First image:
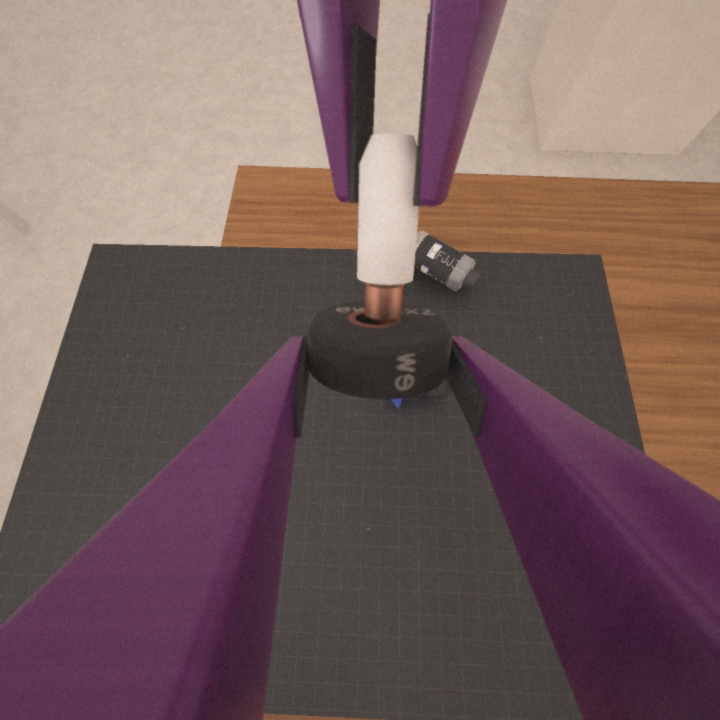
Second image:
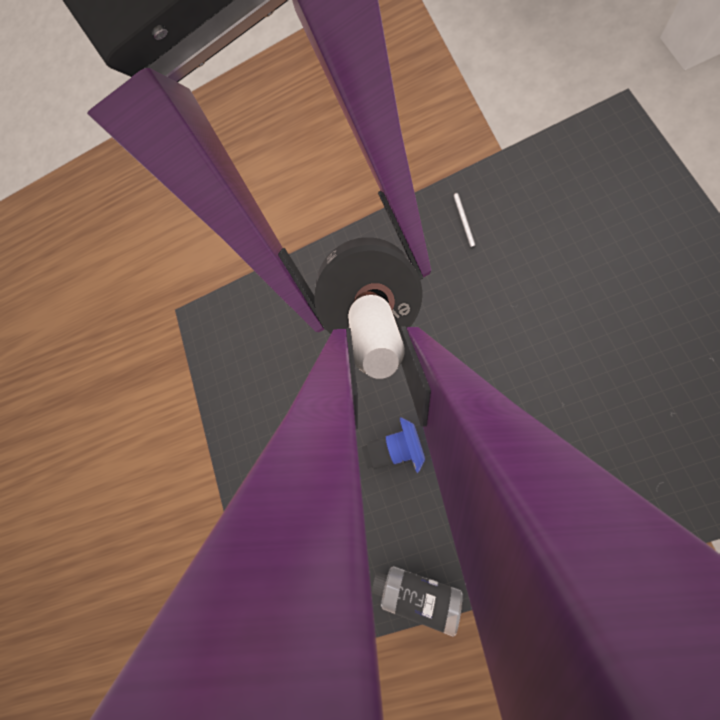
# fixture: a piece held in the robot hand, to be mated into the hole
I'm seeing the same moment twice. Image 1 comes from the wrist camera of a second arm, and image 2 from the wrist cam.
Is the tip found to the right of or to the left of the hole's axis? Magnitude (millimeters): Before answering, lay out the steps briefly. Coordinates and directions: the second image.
Tip at [367, 303], hole at [374, 302]
Gap along the axis ≈ 0.3 mm
Pushed straight in, it lands at [367, 303]
Its miss has a component of 6.8 px to the left
Scale that way ≈ 2.23 px/mm
Offset = 6.8 / 2.23 = 3.0 mm
So: 3.0 mm left
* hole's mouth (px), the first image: [374, 318]
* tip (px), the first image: [382, 319]
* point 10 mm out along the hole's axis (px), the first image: [375, 289]
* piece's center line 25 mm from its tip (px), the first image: [386, 242]
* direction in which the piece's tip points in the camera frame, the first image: [-0.02, 0.90, 0.43]
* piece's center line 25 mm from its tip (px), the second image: [372, 326]
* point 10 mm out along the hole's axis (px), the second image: [376, 311]
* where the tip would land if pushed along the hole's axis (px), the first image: [382, 319]
